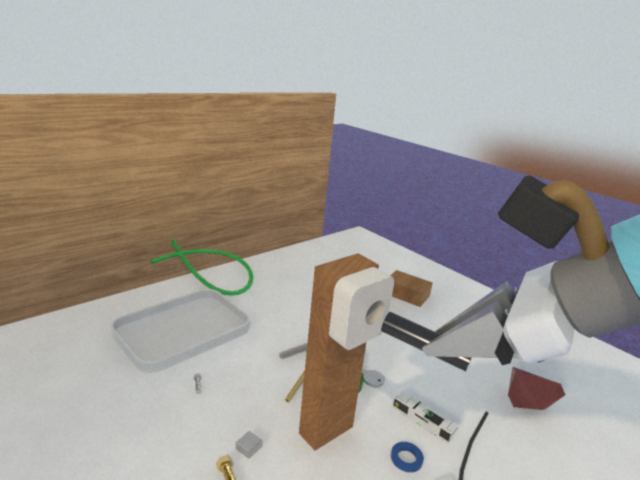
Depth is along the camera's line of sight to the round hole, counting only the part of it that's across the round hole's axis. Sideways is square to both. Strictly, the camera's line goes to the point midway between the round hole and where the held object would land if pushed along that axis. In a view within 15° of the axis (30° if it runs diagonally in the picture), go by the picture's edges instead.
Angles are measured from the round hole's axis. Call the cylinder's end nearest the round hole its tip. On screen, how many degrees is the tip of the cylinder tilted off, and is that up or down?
8.5°, down

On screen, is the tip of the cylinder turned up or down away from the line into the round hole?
down

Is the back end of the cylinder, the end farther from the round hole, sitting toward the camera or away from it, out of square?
Away from it

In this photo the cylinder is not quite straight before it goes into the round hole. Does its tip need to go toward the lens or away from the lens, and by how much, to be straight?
Away from the lens, 17.6°

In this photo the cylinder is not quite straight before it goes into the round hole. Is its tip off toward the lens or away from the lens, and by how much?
Toward the lens, 17.6°
